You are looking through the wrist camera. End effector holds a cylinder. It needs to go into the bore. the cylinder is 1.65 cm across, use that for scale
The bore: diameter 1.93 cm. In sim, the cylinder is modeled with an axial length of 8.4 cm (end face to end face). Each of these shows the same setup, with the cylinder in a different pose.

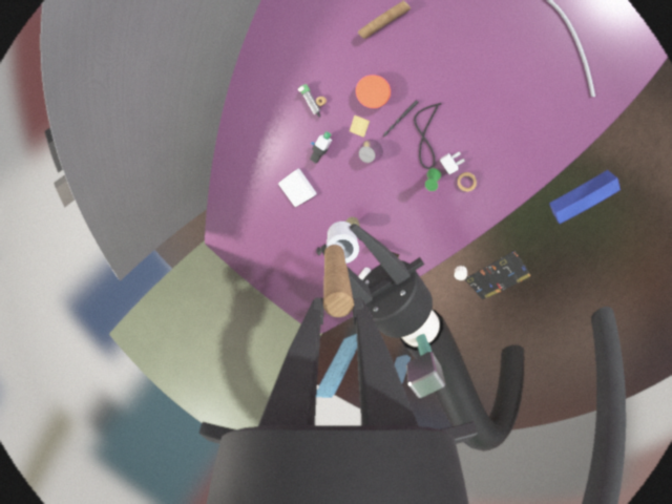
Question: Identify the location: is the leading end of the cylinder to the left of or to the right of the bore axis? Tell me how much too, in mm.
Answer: 7 mm left

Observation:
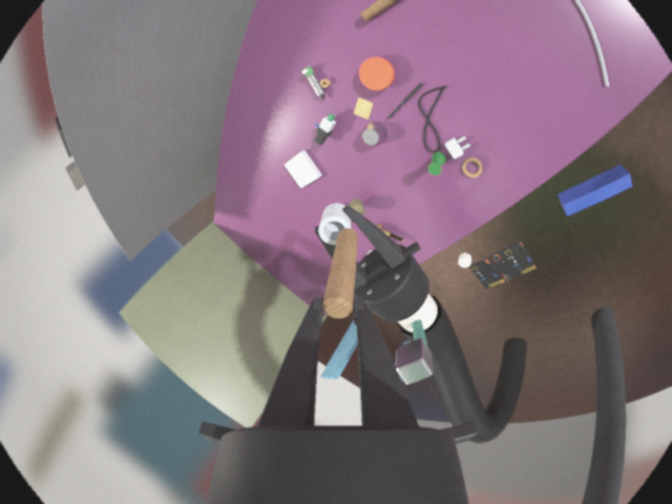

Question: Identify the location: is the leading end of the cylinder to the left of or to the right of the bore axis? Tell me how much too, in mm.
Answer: 12 mm right

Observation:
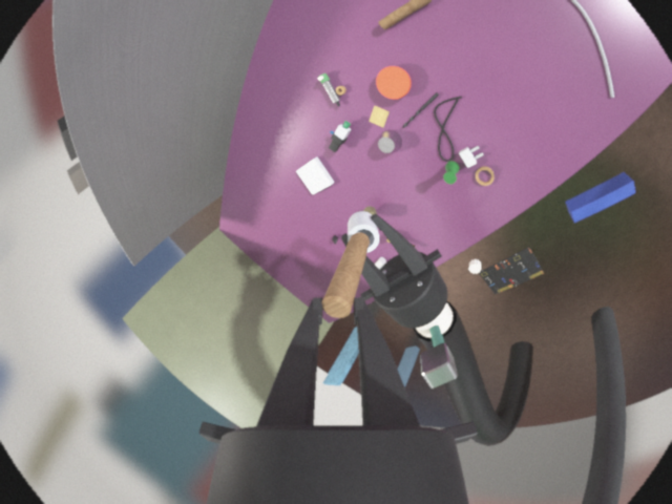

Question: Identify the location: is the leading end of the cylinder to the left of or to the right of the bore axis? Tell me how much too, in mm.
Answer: 3 mm left
